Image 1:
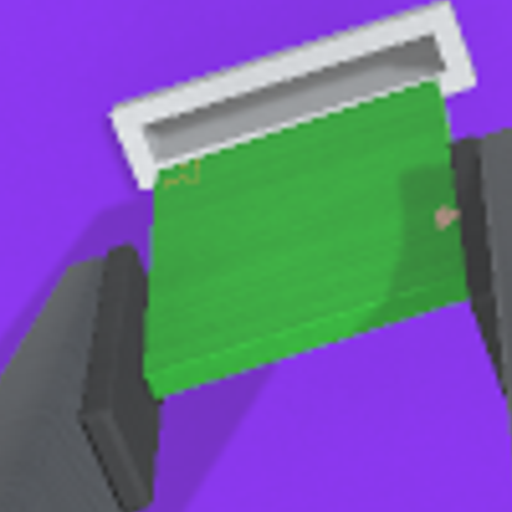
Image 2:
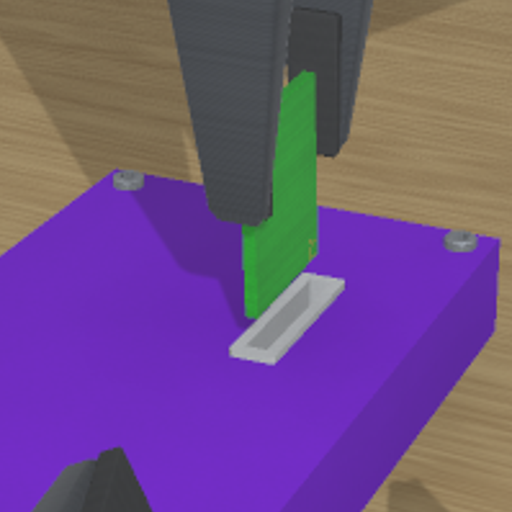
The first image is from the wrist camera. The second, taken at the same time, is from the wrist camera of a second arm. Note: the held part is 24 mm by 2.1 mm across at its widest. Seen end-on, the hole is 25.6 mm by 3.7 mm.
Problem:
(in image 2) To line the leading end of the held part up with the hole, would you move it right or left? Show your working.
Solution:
Leading end at (282, 285), hole at (289, 313)
Gap along the axis ≈ 4.9 mm
Pushed straight in, it lands at (282, 312)
Its miss has a component of 6.6 px left
Scale that way ≈ 6.26 px/mm
Offset = 6.6 / 6.26 = 1.1 mm
Final answer: right
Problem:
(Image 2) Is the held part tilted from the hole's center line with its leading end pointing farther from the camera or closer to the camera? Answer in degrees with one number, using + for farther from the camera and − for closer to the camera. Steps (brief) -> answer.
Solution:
Leading end at (282, 285)
20 mm back along its center line: (279, 170)
If it were straight, that would be at (283, 169)
The difference has a component of 1.0 px closer to the camera
At about 2.54 px/mm, that's 1.0 / 2.54 = 0.4 mm
Its tail end leans asin(0.4 / 20) = 1° that way, so its leading end points farther from the camera
Final answer: 1
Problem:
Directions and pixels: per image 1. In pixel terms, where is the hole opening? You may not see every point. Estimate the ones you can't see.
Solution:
(292, 99)
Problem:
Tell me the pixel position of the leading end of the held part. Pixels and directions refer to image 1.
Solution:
(299, 134)
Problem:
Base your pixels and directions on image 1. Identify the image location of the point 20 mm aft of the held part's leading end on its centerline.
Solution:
(307, 252)
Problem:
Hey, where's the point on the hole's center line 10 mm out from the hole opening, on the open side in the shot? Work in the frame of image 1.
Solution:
(292, 151)
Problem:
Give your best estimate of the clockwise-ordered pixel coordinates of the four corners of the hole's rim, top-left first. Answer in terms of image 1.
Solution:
(139, 126), (433, 32), (447, 71), (155, 163)
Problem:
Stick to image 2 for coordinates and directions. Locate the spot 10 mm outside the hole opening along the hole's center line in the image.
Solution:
(289, 256)
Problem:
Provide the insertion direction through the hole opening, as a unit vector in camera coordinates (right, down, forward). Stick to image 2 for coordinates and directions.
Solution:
[-0.04, 0.90, 0.44]
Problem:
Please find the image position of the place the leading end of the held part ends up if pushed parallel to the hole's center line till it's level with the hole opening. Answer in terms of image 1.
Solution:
(299, 109)
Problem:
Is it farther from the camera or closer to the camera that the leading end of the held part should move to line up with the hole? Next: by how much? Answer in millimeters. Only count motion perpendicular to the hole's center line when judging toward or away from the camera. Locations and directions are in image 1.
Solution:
0.9 mm closer
